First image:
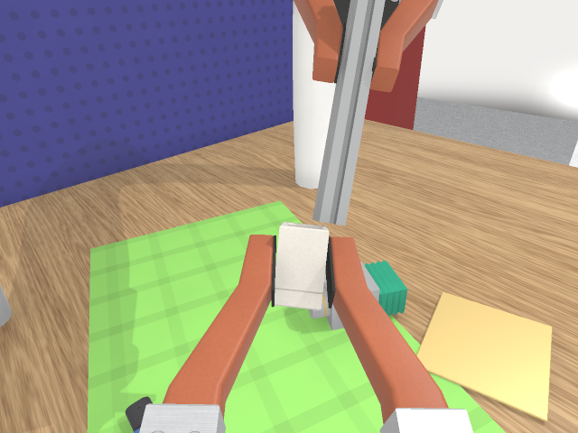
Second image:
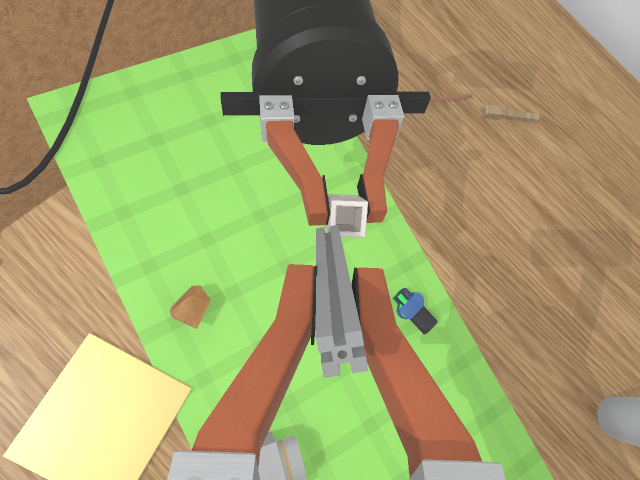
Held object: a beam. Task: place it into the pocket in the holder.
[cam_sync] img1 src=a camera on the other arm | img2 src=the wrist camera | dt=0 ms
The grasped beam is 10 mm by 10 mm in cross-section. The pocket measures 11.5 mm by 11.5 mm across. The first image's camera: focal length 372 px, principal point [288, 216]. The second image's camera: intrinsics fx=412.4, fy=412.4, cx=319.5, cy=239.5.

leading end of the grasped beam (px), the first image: [328, 222]
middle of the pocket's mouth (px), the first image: [304, 225]
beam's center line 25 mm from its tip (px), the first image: [339, 156]
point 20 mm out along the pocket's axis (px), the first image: [310, 169]
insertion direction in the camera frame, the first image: [-0.10, 0.99, 0.07]
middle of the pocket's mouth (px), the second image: [348, 219]
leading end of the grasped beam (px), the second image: [328, 237]
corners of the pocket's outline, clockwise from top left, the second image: [337, 206], [362, 207], [360, 232], [335, 231]
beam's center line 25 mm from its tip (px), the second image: [330, 253]
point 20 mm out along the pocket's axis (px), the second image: [356, 227]
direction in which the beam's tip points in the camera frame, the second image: [-0.01, -0.26, 0.96]
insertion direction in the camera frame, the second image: [-0.08, -0.22, 0.97]
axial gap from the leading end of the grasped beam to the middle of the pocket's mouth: 1 mm
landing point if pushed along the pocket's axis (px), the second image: [328, 236]
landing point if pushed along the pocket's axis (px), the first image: [328, 226]
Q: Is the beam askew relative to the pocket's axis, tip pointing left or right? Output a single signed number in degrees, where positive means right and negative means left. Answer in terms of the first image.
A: -4
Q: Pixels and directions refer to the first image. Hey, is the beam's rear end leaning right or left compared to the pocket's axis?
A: right
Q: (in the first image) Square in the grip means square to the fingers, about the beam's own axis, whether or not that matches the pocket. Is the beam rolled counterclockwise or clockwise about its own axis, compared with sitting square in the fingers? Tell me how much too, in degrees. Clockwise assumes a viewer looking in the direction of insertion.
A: 13° counterclockwise
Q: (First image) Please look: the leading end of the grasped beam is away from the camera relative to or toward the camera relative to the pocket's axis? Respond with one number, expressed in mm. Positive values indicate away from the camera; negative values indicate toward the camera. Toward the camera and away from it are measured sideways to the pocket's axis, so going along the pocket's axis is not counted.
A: +9
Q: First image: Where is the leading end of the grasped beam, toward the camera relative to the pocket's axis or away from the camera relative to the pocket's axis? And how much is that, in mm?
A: 9 mm away
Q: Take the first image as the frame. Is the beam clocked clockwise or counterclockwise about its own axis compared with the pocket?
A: counterclockwise
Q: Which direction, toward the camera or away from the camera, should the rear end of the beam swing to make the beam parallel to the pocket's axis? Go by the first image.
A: toward
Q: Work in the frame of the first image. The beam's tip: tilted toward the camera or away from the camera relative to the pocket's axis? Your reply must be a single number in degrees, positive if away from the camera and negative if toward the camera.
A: -3
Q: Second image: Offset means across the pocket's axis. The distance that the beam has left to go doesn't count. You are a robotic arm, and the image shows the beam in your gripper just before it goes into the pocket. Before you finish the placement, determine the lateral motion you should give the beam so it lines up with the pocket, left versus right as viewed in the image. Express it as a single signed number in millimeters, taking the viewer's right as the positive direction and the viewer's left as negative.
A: +9 mm
